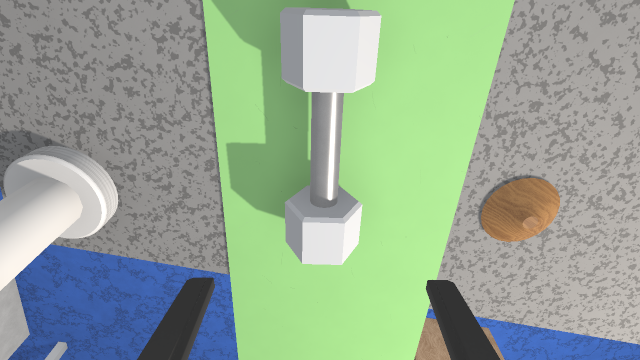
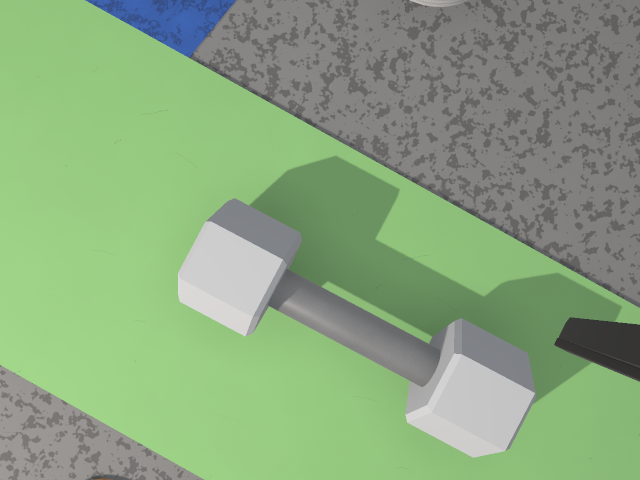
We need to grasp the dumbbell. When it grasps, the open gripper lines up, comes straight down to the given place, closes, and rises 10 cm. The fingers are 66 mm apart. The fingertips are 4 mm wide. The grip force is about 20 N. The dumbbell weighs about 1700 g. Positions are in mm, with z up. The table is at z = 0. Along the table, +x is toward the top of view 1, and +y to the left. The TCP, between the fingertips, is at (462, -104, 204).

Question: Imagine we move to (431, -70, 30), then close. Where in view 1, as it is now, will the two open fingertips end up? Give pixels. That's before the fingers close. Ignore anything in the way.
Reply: (239, 152) and (320, 153)

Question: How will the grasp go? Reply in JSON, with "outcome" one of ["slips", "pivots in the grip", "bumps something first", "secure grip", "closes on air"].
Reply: {"outcome": "bumps something first"}
